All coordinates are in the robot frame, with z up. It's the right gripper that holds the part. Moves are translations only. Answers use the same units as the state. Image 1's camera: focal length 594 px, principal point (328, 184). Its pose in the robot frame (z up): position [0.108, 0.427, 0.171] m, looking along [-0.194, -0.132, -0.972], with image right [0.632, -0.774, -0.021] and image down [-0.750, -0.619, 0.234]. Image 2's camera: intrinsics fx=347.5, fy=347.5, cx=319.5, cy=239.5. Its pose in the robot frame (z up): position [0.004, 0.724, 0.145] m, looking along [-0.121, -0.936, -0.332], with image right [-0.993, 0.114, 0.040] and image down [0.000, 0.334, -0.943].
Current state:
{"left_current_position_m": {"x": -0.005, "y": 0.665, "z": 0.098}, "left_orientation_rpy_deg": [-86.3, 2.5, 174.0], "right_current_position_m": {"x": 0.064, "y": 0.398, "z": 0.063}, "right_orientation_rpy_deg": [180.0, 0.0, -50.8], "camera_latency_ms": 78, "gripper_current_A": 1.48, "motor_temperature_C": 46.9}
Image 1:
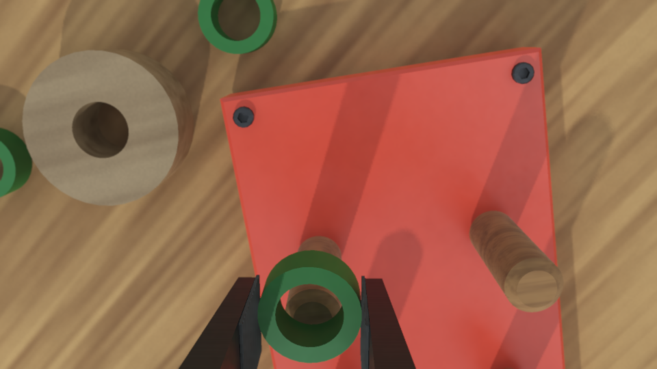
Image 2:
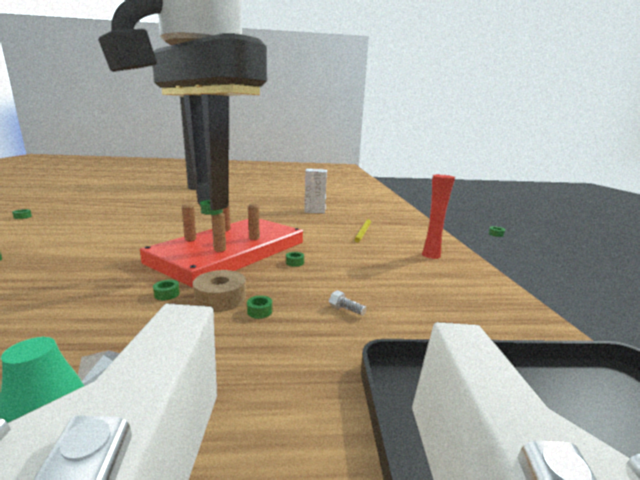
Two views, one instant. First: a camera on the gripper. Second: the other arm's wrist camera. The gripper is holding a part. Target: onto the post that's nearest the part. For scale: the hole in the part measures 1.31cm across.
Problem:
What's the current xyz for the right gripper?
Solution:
{"x": 0.064, "y": 0.398, "z": 0.063}

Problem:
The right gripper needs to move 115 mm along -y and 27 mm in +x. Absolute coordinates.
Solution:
{"x": 0.091, "y": 0.283, "z": 0.063}

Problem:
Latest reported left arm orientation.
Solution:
[-86.3, 2.5, 174.0]
